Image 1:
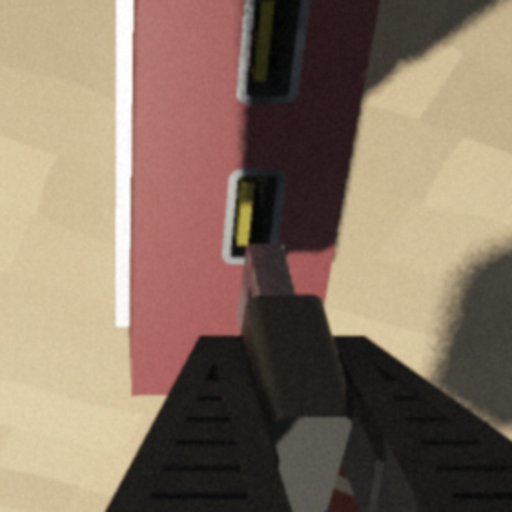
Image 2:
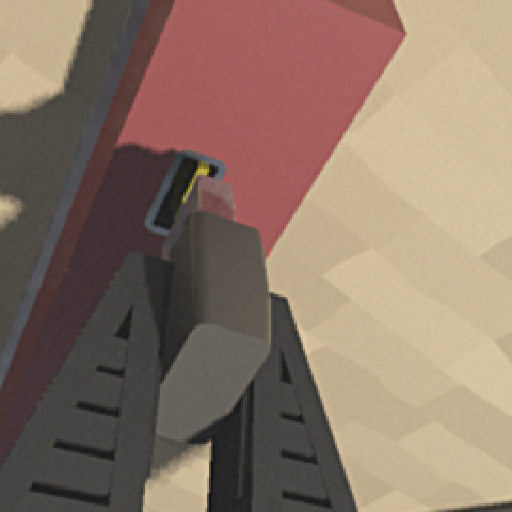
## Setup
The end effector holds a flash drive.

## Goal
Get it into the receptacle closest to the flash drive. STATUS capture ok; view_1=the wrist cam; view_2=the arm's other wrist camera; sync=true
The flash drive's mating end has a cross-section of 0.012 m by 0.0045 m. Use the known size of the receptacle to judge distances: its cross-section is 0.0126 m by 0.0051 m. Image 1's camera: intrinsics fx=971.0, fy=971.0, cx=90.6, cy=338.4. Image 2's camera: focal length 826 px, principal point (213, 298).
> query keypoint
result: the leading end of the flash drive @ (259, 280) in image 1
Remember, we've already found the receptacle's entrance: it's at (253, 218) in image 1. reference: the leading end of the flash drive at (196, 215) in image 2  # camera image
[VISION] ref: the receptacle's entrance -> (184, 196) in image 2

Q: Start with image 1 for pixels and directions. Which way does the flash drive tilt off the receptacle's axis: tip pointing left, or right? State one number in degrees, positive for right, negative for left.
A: 0

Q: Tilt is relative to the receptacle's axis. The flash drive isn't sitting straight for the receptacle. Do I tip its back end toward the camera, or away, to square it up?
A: Toward

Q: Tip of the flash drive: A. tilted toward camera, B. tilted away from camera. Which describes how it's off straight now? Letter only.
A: A

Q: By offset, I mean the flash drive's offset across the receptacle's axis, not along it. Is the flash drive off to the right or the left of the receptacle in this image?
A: The left

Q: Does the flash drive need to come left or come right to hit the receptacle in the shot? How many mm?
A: Right, 1 mm

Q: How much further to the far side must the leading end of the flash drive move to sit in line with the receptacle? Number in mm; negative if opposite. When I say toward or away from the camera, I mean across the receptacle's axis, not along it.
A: -4
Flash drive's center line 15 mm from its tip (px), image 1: (278, 367)
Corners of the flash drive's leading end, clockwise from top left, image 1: (246, 243), (283, 242), (270, 315), (236, 315)
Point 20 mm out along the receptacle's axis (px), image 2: (185, 300)
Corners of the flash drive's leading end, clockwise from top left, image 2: (198, 171), (232, 184), (193, 256), (161, 245)
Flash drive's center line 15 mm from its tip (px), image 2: (198, 292)
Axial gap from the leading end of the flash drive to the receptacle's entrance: 8 mm
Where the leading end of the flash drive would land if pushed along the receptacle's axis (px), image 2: (194, 176)
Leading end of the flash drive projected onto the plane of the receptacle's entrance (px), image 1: (250, 241)
